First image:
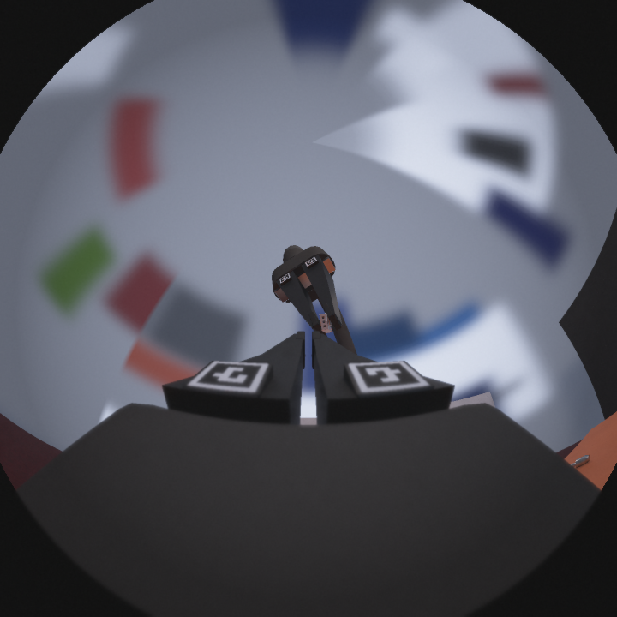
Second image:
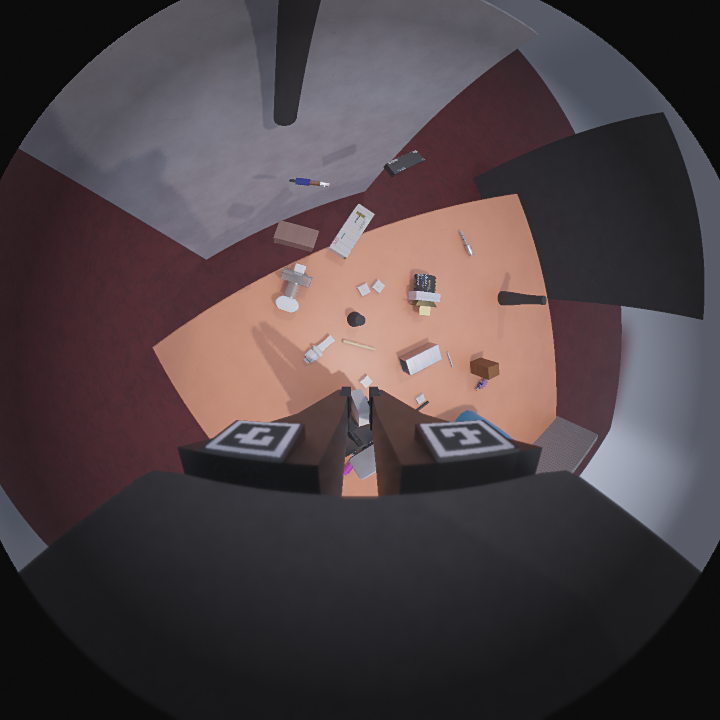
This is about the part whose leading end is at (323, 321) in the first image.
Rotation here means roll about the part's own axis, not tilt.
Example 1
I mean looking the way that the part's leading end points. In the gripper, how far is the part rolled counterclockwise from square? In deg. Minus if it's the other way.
20
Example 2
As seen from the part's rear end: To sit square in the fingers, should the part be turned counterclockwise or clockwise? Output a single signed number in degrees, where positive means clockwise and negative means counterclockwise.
20
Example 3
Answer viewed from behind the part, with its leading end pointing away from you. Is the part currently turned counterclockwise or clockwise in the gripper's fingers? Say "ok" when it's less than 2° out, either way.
counterclockwise
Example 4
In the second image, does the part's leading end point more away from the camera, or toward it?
away
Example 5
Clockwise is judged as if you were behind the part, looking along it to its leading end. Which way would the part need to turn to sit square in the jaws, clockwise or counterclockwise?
clockwise
